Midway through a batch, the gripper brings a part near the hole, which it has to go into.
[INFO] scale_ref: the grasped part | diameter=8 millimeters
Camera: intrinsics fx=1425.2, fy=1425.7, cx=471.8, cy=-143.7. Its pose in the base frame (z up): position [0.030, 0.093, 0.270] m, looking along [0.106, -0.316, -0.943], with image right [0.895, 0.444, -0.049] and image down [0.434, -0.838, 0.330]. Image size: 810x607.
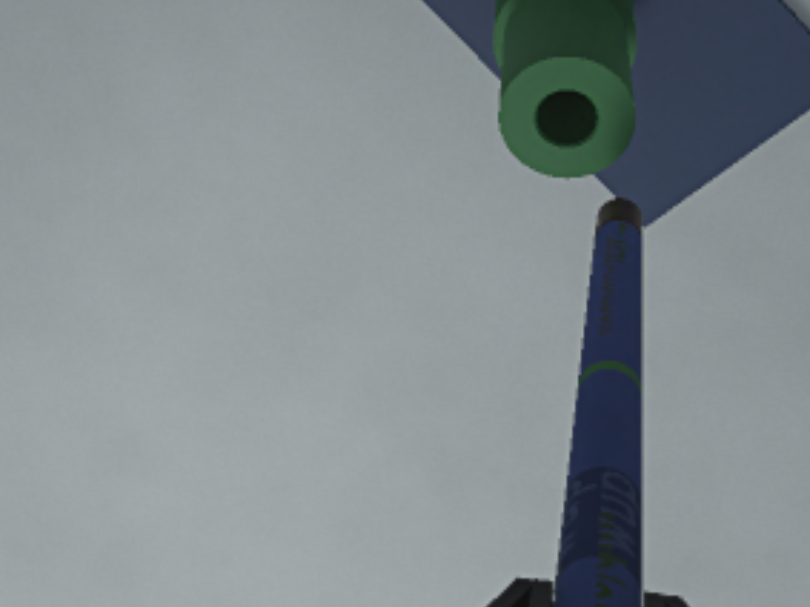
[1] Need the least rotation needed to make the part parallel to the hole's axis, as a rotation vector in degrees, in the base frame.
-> [13, 11, 0]
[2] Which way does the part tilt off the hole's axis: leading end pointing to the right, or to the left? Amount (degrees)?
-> Right, 3°
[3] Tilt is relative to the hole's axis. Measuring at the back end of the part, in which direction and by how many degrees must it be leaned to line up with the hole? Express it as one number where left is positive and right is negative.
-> -3°
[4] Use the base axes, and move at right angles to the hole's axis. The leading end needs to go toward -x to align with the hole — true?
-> Yes
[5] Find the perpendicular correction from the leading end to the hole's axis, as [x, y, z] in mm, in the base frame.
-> [-15.2, 9.4, 0.0]
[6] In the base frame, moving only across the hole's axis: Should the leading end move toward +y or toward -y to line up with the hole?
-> +y
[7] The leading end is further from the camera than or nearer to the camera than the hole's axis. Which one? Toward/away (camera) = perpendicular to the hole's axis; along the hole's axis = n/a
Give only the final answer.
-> Further
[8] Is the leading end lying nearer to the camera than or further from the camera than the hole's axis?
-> Further
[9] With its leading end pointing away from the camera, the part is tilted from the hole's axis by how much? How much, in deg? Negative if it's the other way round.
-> 17
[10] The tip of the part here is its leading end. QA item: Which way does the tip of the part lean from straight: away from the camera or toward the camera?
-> The tip leans 17° away from the camera.
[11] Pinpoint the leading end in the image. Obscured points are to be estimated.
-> [619, 219]
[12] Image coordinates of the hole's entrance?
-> [567, 118]
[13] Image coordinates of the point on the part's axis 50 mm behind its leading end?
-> [614, 322]
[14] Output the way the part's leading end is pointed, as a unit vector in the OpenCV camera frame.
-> [0.12, -0.04, 0.99]
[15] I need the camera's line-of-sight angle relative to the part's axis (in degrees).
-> 16°
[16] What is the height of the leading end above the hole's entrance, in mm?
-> 8 mm
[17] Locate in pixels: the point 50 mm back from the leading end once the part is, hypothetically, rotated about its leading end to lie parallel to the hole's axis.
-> [637, 421]
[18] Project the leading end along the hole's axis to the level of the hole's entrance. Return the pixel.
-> [617, 194]
